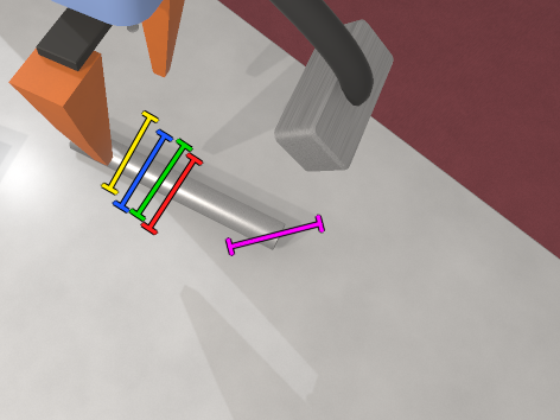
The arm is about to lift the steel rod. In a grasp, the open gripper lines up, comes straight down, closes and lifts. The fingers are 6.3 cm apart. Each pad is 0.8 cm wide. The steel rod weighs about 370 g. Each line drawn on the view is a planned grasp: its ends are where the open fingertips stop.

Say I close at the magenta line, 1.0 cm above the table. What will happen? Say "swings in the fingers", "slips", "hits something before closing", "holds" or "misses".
slips
